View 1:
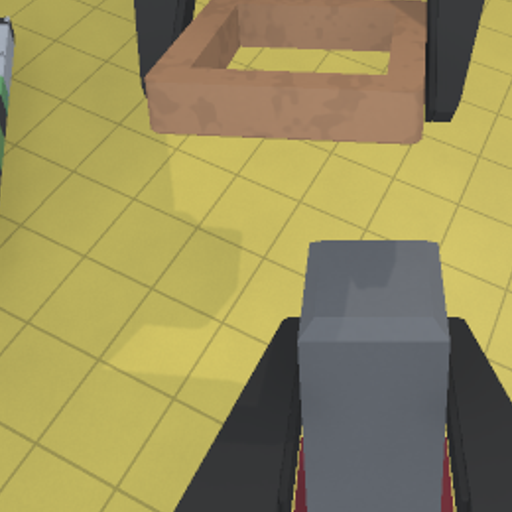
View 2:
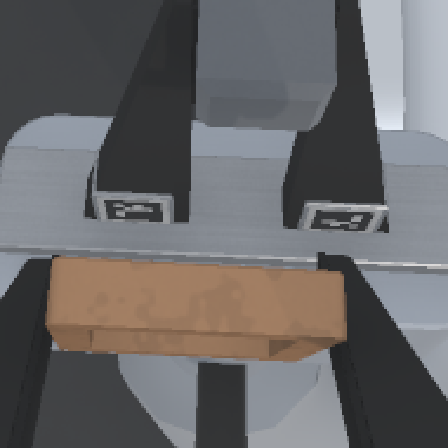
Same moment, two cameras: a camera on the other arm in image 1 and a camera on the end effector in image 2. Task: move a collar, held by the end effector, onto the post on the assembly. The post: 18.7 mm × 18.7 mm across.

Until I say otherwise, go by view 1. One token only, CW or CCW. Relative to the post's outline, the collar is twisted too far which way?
CW
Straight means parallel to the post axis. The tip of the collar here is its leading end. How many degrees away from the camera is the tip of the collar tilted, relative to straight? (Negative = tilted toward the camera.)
-2.1°
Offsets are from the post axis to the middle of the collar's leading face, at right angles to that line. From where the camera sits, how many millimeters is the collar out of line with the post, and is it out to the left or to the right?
8.5 mm, to the left
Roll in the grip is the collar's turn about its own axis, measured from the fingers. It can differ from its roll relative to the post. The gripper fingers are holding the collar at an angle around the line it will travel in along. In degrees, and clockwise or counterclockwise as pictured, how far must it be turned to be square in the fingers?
4.3 degrees, counterclockwise
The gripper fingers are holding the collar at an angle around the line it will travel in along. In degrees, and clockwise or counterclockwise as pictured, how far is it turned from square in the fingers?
4.3 degrees, clockwise
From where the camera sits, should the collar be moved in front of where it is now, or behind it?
in front
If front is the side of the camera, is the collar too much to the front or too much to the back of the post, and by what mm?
Too much to the back, 9.9 mm.
